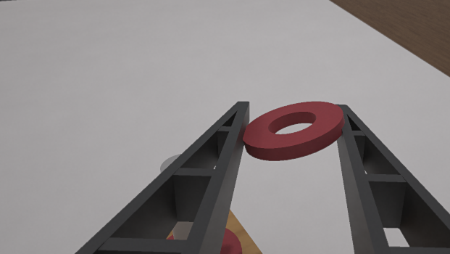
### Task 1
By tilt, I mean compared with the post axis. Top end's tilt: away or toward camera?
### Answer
away
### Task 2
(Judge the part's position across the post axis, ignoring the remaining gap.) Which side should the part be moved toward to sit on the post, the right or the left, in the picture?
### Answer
left
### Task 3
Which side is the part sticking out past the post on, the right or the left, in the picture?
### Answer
right
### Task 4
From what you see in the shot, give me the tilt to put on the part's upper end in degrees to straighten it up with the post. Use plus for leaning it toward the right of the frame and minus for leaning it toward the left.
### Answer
10.1°
